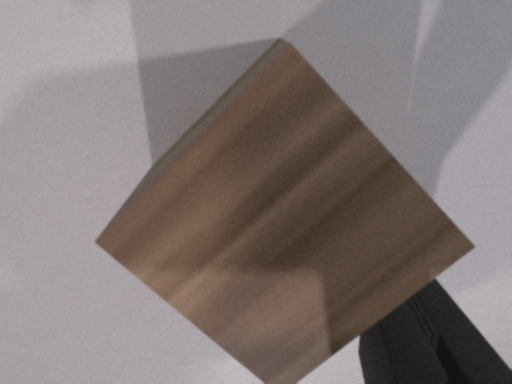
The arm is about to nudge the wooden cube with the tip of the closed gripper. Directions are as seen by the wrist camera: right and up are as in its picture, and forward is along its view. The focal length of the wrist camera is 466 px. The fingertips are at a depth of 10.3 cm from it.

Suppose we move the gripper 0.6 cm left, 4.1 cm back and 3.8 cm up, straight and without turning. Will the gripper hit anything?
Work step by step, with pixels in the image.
Path of the gripper's tip: (394, 315) to (443, 111)
Height above the table: 1.3 cm to 3.9 cm
After 1.0 cm, a finger hits the wooden cube at (390, 310).
Answer: Yes.
